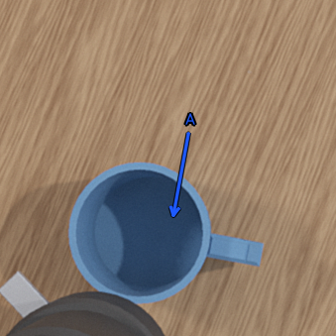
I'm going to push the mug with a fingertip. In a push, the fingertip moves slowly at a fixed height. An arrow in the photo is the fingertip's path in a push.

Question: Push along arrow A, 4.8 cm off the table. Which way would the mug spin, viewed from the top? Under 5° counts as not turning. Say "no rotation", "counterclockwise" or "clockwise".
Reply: clockwise
